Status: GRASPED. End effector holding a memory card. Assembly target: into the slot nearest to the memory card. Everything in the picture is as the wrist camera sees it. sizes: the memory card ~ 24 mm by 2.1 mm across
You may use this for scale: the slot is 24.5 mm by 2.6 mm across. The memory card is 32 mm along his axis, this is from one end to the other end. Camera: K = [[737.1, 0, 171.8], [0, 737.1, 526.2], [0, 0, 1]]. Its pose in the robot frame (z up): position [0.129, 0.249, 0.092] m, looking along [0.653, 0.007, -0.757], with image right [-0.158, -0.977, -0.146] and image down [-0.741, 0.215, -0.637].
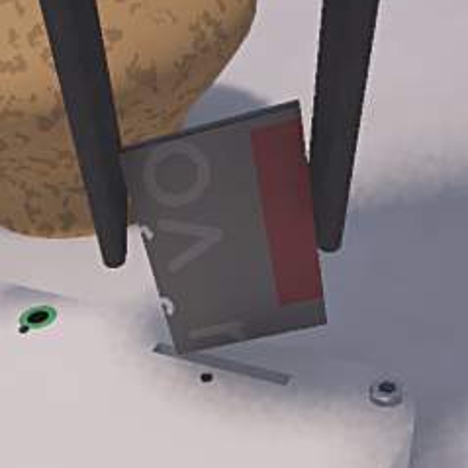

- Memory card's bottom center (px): [250, 337]
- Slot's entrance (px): [219, 363]
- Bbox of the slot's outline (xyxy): [151, 342, 292, 385]
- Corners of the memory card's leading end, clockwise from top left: [177, 348], [326, 317], [327, 325], [177, 355]
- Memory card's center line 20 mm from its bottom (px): [225, 215]
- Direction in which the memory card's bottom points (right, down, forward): [0.25, 0.67, 0.70]
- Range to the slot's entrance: 12.1 cm
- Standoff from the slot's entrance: 3 mm
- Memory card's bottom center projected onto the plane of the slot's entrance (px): [251, 350]
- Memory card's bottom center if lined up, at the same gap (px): [217, 350]
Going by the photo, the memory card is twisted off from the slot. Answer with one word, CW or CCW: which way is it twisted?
CCW
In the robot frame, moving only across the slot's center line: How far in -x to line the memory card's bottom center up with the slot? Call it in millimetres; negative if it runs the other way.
1
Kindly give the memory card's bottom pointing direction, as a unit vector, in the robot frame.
[-0.08, -0.10, -0.99]
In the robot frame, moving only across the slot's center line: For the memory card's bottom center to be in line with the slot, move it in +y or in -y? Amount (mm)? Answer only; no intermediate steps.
+y, 6 mm
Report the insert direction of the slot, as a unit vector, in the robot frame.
[0.00, 0.00, -1.00]
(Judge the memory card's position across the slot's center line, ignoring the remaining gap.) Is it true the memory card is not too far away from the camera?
No
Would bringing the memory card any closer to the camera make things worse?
No
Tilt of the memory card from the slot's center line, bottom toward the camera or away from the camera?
Toward
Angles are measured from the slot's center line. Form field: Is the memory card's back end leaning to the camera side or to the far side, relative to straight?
The back end leans 3.5° to the far side.
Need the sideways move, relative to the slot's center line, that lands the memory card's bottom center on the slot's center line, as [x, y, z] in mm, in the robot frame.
[-1.4, 5.6, 0.0]
